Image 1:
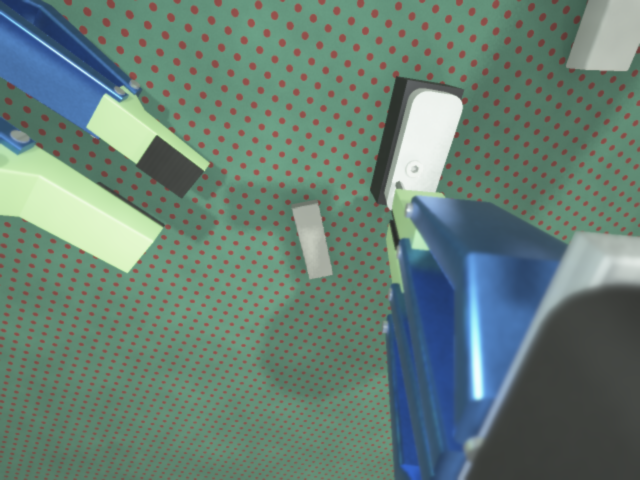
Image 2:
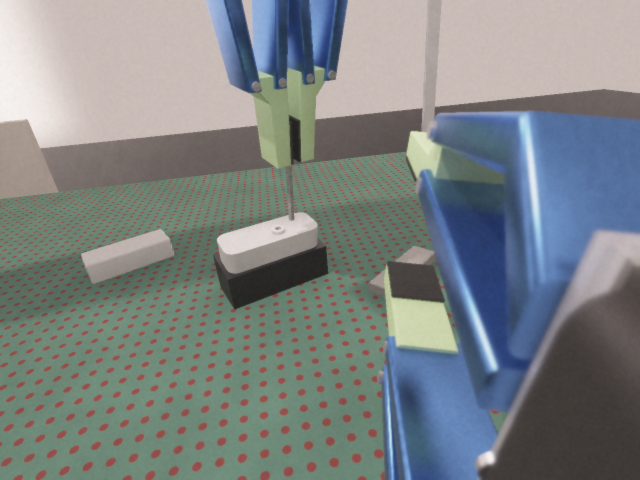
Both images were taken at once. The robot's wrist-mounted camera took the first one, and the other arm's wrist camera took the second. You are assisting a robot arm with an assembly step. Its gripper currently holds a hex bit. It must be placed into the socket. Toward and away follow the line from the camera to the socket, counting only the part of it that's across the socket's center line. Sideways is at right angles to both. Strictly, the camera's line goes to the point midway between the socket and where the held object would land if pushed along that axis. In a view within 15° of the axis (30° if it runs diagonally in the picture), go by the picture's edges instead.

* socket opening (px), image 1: (414, 169)
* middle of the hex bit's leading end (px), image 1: (398, 184)
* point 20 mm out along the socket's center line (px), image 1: (421, 180)
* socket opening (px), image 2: (277, 228)
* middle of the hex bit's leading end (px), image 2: (291, 219)
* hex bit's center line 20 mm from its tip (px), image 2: (290, 194)
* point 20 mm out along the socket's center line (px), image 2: (276, 203)
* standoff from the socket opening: 0.97 cm
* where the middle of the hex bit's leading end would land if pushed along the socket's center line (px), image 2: (292, 231)
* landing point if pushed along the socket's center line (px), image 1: (396, 178)

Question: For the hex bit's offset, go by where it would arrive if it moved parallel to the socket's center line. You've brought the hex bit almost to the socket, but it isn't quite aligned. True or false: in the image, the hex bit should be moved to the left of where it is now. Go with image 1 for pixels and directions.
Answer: False

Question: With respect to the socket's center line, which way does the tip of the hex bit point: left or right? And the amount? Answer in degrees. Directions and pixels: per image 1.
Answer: 0 deg

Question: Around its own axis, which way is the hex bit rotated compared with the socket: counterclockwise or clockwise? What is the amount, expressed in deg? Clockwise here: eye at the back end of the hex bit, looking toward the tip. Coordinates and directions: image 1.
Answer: Hard to tell from this view: probably between 4 deg clockwise and 29 deg counterclockwise. I'd look again from closer, or from another side.
